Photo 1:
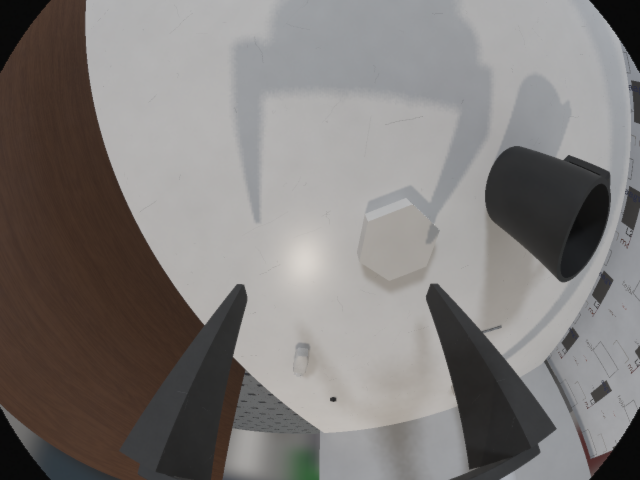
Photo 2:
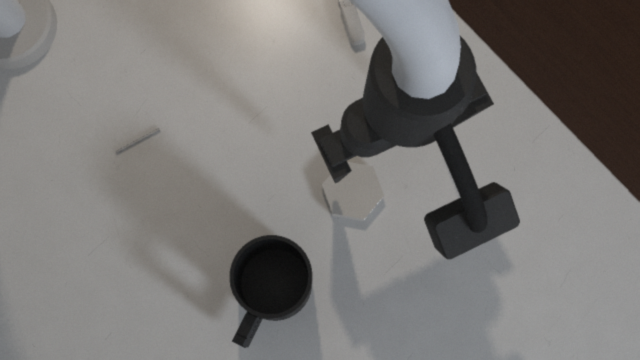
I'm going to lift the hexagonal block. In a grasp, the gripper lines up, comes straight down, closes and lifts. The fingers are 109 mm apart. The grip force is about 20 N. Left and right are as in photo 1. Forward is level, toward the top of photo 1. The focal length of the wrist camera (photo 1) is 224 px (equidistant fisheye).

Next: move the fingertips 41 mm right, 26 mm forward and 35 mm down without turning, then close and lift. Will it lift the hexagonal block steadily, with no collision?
Yes.
